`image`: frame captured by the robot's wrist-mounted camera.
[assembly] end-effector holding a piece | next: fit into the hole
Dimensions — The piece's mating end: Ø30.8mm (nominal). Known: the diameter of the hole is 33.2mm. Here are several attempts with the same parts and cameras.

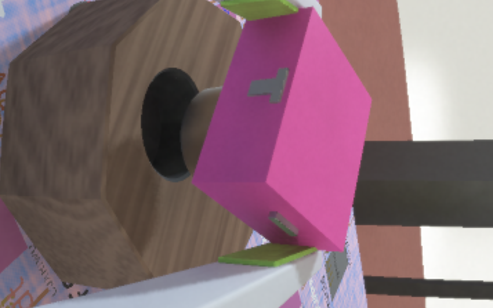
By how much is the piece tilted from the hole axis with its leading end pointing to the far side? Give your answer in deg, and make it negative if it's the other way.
7.5

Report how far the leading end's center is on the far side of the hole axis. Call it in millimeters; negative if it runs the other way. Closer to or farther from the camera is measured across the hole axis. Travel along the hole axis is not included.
2.3
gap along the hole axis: 11.6 mm

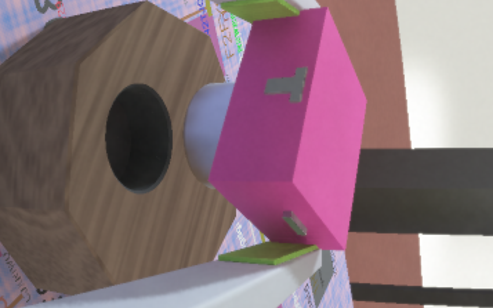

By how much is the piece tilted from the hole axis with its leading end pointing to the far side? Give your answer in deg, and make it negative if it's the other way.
0.0

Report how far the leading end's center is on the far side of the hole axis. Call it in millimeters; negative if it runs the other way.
0.0
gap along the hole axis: 25.8 mm

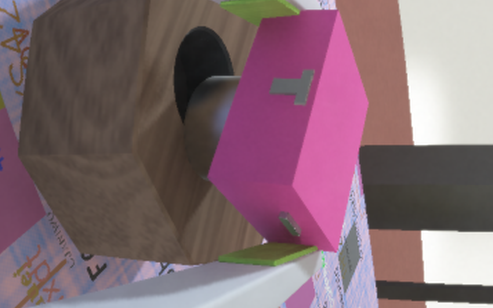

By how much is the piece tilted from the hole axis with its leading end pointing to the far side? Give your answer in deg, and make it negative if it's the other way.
-0.6
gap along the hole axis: 1.3 mm

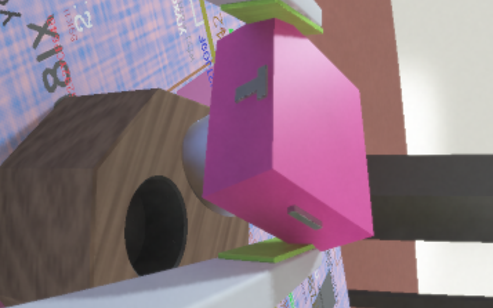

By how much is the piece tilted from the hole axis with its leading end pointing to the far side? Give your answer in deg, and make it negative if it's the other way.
11.2

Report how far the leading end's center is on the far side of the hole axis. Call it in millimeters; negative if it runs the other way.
-2.4
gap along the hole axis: 22.4 mm

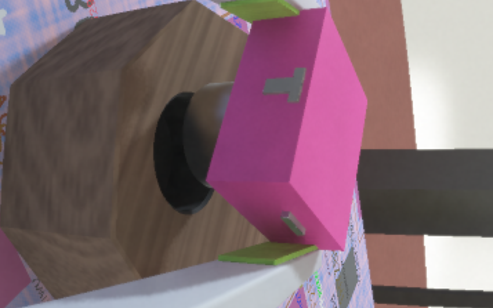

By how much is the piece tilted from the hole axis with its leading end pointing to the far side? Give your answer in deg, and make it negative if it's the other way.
0.4

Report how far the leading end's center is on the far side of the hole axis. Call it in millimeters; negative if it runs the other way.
7.3
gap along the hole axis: 2.6 mm
